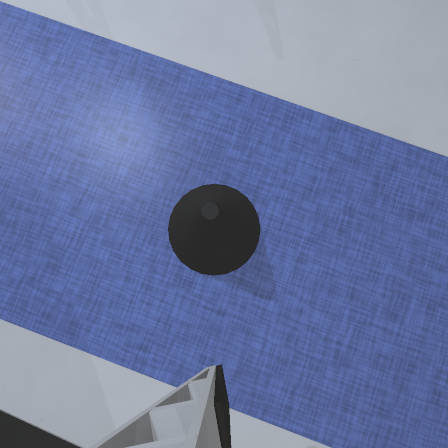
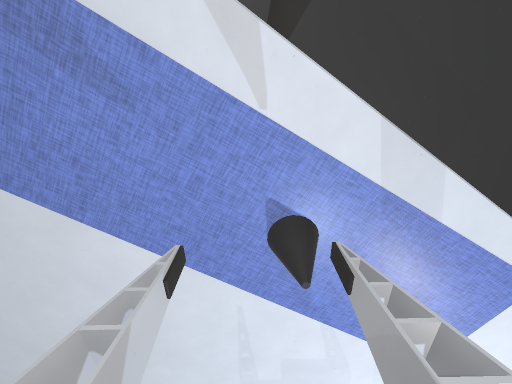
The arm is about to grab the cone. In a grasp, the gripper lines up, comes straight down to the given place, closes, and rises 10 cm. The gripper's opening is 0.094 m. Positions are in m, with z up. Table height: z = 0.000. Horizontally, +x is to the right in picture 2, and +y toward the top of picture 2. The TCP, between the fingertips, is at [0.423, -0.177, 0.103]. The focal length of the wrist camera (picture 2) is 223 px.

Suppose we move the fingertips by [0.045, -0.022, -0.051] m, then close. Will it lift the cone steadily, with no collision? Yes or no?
No

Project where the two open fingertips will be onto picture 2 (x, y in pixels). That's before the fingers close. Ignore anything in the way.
[254, 235] and [359, 233]

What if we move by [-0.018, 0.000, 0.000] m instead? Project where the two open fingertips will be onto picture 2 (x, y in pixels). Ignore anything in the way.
[157, 253] and [303, 249]

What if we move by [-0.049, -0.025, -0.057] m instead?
[152, 235] and [254, 232]
